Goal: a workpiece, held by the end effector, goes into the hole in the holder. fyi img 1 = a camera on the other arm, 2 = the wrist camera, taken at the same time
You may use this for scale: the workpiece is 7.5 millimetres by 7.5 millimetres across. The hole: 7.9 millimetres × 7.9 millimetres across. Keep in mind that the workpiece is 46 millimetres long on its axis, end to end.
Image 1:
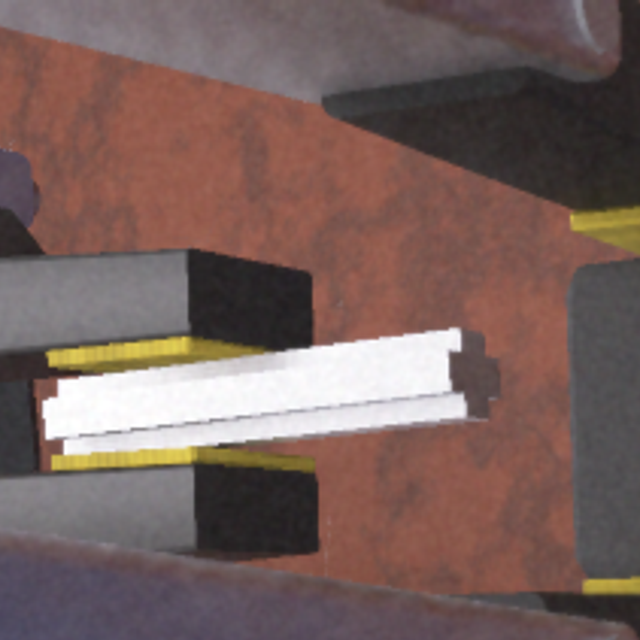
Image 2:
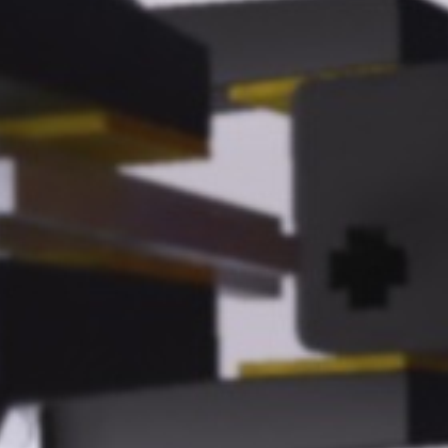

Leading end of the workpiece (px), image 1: (475, 374)
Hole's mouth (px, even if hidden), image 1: (613, 369)
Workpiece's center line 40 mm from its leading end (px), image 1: (123, 416)
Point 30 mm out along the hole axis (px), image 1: (348, 394)
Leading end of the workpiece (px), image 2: (266, 259)
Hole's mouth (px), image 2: (367, 267)
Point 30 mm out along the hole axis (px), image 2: (235, 237)
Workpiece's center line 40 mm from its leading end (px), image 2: (16, 200)
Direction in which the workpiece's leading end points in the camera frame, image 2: [0.46, -0.03, 0.89]
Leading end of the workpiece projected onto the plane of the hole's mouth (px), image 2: (309, 268)
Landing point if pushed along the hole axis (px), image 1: (572, 364)
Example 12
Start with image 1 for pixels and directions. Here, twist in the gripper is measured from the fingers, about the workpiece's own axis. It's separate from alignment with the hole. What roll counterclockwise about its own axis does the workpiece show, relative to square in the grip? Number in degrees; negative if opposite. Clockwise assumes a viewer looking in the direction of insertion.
-1
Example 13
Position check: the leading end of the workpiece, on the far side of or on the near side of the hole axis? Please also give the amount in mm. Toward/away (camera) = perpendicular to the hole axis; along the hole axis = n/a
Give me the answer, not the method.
Near side, 5.9 mm
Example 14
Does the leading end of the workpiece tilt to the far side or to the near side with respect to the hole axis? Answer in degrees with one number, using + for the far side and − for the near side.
4
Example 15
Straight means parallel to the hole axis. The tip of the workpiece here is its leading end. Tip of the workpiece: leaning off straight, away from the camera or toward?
Away
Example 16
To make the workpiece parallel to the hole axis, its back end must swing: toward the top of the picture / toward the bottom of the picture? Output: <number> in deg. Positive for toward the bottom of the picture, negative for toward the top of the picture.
-1
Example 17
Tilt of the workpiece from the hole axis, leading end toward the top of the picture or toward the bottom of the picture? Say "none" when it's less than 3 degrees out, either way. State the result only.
none
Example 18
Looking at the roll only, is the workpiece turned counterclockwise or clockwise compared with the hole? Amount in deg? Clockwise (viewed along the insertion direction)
Clockwise, 1 degree
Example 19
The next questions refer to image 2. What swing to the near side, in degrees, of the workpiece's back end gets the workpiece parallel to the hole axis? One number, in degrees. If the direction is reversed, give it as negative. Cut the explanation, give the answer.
4
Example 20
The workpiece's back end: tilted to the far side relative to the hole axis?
Yes
